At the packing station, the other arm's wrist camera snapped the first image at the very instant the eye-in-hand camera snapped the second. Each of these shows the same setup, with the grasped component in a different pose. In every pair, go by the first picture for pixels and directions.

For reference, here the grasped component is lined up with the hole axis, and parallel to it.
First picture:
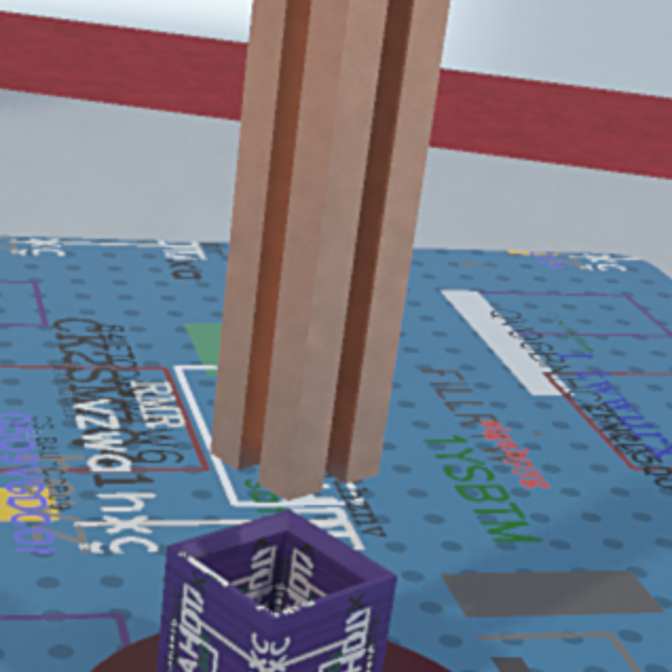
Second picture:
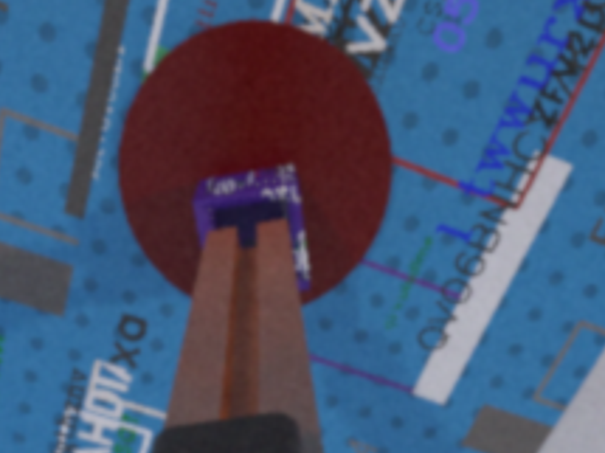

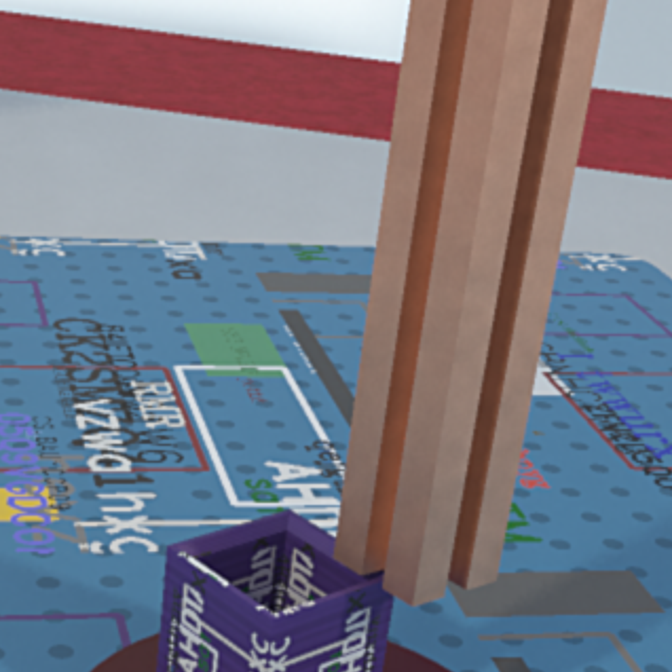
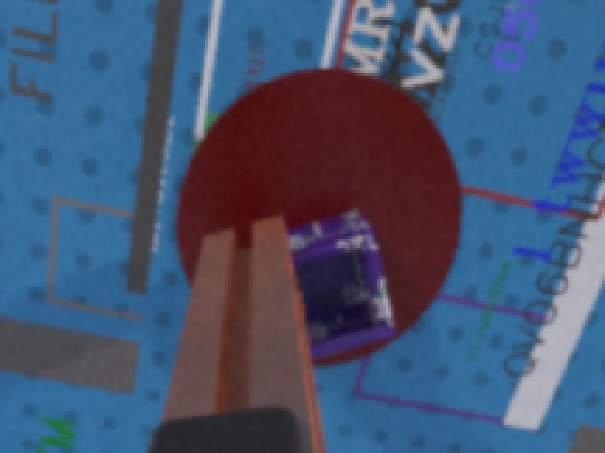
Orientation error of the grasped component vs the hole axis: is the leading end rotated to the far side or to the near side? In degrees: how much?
near side, 2 deg
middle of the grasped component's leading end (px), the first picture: (414, 569)
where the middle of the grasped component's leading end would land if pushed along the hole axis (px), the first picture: (413, 573)

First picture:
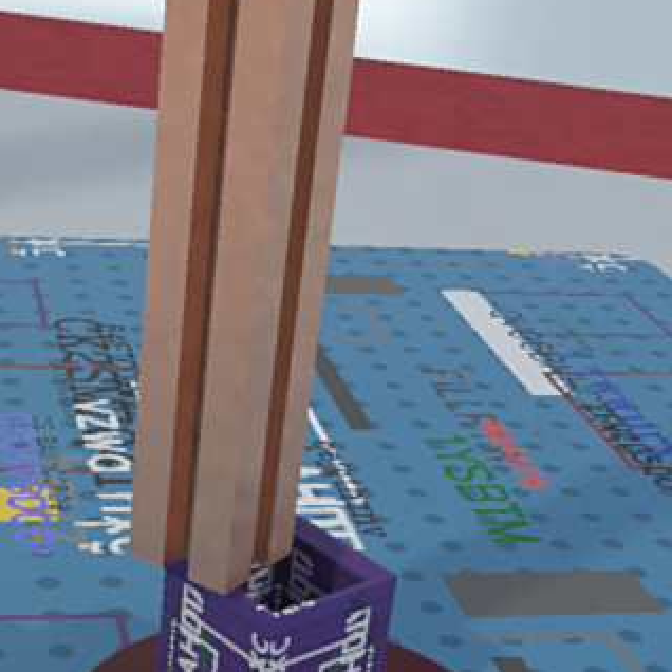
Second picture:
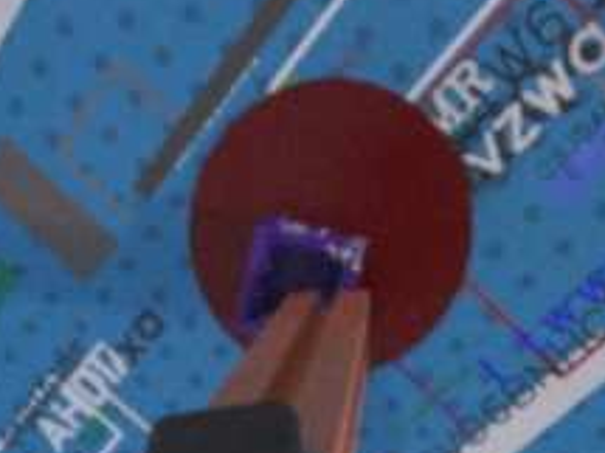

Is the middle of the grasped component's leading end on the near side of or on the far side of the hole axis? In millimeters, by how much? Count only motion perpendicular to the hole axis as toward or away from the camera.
near side, 2.7 mm

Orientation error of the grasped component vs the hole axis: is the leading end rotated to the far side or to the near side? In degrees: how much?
0 deg
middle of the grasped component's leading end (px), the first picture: (210, 553)
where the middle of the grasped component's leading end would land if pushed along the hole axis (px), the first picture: (209, 560)

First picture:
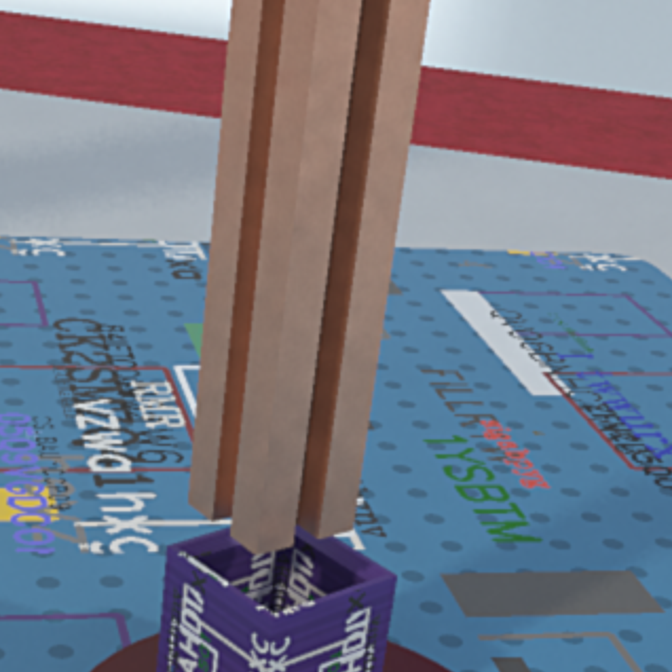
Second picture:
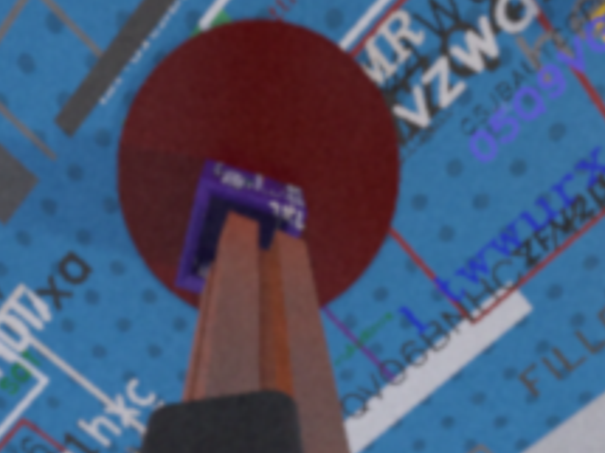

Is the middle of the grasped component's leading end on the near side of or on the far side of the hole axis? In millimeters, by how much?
near side, 2.7 mm

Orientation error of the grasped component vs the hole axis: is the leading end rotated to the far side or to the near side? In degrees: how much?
0 deg
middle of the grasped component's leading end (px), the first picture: (269, 516)
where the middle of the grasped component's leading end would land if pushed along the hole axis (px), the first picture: (264, 566)

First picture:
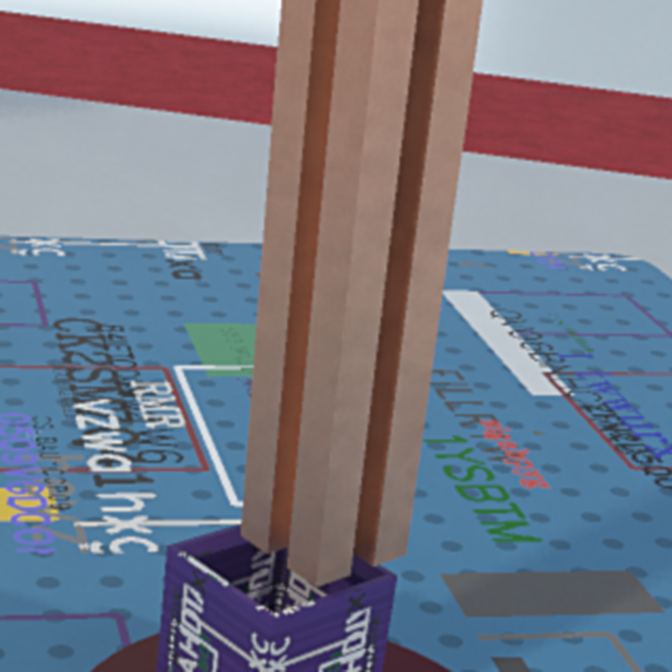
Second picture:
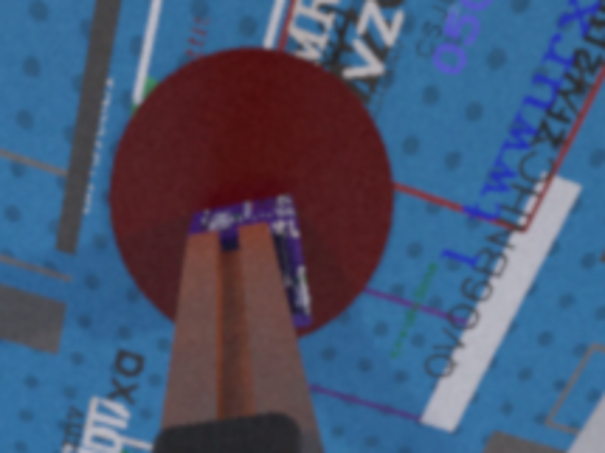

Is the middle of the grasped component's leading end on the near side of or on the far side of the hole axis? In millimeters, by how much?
near side, 1.9 mm

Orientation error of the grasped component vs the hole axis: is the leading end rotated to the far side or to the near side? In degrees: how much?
far side, 1 deg
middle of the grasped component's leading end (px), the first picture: (322, 545)
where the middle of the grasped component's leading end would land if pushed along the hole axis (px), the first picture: (319, 570)

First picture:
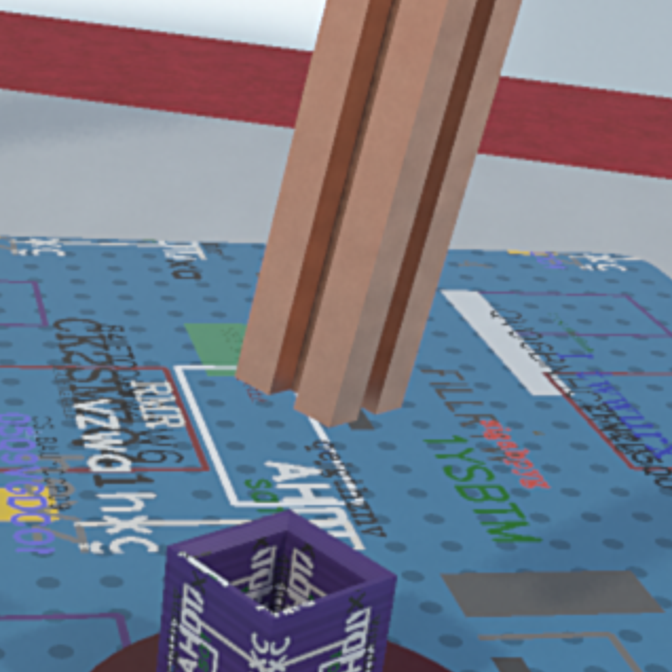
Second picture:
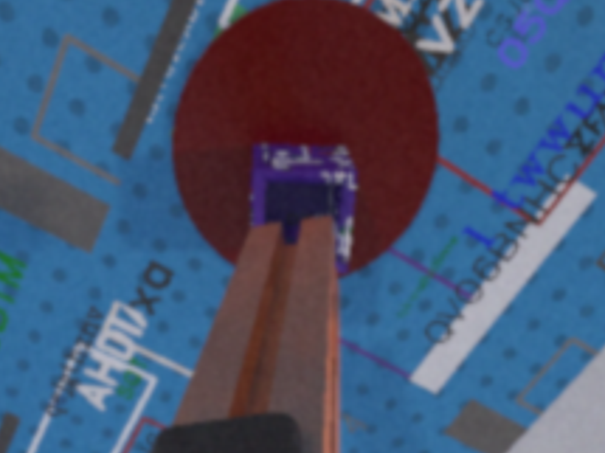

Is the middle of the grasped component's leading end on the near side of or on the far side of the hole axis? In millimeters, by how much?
far side, 2.2 mm

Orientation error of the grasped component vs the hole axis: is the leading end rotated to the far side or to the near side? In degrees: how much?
near side, 2 deg
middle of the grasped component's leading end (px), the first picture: (318, 392)
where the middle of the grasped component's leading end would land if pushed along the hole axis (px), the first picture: (297, 556)
